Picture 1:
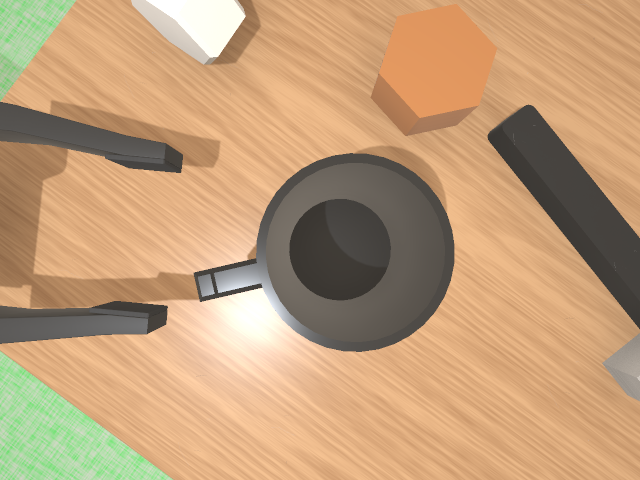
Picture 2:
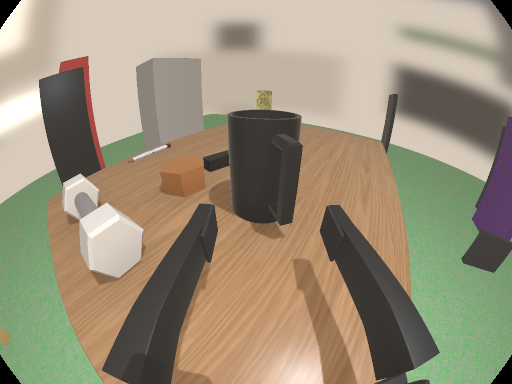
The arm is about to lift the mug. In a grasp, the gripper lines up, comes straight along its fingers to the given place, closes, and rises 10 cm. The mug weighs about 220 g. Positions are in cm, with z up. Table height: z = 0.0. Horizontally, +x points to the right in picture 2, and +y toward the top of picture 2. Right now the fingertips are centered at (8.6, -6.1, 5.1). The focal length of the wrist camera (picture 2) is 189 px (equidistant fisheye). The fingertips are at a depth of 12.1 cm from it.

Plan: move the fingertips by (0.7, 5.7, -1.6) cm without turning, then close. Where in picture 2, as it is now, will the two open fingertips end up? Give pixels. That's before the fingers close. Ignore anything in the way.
(235, 193) and (308, 194)

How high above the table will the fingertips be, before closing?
3.5 cm

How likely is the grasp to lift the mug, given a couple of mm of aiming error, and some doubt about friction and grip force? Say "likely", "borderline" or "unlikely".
likely

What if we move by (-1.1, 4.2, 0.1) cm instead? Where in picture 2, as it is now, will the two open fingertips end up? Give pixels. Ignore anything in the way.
(212, 185) and (296, 186)
